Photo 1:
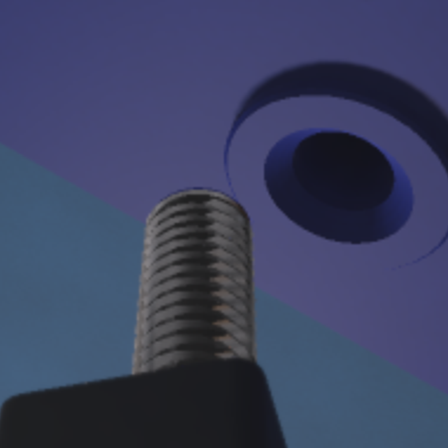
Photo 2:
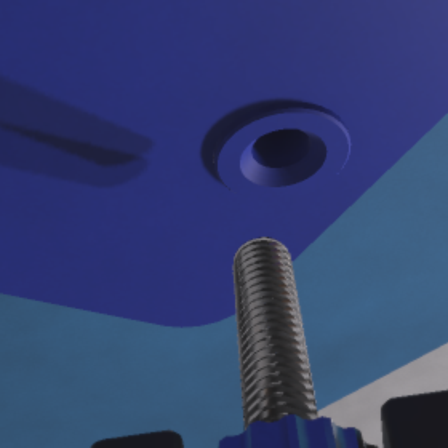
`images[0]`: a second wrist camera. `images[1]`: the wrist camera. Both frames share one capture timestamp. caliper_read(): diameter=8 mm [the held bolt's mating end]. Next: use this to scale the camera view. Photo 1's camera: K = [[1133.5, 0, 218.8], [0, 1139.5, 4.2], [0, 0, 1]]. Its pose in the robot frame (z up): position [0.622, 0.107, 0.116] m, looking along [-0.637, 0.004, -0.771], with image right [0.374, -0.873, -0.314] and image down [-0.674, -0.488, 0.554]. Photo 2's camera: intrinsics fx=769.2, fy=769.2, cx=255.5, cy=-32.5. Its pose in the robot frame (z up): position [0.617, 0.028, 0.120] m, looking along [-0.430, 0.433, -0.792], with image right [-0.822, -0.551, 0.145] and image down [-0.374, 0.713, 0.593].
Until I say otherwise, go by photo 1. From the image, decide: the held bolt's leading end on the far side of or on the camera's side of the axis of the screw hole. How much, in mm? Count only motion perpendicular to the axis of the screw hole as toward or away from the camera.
camera's side, 1 mm

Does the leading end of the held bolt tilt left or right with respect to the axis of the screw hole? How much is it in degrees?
left, 16°

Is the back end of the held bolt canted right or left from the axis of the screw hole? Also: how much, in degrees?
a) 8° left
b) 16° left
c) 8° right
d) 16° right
d

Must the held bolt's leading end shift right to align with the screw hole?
yes

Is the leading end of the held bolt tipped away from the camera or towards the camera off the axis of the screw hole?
away

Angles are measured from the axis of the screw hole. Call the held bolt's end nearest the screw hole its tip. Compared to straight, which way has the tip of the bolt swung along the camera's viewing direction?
Away from the camera
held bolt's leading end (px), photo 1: [198, 227]
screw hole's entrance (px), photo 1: [337, 187]
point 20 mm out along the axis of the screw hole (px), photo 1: [267, 390]
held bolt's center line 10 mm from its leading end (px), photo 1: [196, 326]
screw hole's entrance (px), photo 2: [283, 158]
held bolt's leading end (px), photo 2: [261, 259]
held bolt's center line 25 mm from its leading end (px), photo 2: [281, 420]
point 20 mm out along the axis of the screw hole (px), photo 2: [312, 290]
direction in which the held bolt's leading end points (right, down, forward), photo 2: [-0.07, -0.30, 0.95]
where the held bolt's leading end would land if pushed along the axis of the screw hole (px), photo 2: [250, 195]
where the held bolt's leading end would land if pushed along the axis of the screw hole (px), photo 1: [241, 136]

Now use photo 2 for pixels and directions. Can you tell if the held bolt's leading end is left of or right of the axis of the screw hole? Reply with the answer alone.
left

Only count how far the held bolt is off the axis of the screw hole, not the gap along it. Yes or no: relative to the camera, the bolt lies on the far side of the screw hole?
Yes

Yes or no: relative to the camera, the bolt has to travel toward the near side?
Yes
